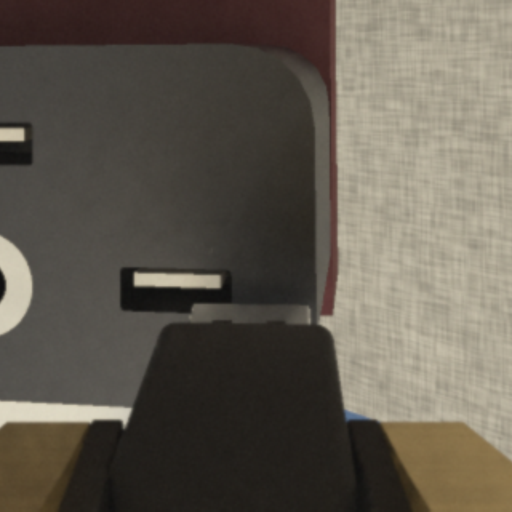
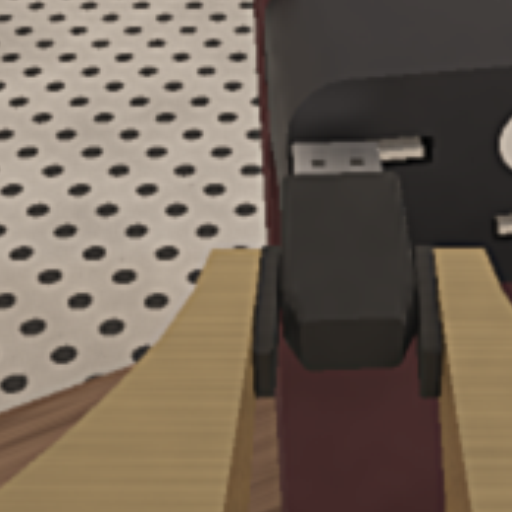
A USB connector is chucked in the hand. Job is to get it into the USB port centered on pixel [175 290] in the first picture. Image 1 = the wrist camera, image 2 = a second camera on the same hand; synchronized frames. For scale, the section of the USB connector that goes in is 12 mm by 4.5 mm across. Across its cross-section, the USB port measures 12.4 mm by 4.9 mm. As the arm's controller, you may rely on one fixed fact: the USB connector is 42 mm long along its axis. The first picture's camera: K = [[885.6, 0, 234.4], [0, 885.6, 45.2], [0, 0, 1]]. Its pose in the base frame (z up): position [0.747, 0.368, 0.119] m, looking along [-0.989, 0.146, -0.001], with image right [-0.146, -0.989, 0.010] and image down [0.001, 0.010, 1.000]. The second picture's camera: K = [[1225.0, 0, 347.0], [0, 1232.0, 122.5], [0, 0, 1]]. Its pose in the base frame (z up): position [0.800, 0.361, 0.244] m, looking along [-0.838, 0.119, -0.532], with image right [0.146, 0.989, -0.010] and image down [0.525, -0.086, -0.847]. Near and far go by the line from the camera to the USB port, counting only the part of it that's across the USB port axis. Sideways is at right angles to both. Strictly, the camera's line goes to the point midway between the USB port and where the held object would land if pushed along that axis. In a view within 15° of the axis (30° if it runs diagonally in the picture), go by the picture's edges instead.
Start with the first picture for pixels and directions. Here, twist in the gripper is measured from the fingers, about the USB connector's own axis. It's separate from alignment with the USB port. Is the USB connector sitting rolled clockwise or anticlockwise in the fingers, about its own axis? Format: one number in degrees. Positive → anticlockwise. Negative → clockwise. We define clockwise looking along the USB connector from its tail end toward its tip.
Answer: 0
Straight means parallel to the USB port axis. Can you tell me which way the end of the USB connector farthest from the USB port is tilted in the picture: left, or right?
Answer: Right
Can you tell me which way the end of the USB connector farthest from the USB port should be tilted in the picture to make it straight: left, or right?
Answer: Left
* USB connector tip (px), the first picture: (250, 325)
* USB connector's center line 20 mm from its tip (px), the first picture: (242, 415)
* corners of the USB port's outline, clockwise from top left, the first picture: (119, 266), (231, 269), (231, 315), (120, 311)
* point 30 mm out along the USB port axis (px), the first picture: (90, 400)
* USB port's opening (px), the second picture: (391, 152)
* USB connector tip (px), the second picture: (335, 155)
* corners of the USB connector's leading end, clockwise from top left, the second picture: (293, 143), (378, 140), (377, 167), (293, 170)
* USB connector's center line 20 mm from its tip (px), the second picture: (342, 235)
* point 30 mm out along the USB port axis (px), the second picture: (433, 284)
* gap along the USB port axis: 3.0 mm
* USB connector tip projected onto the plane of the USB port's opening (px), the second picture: (332, 143)
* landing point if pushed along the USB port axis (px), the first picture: (254, 316)
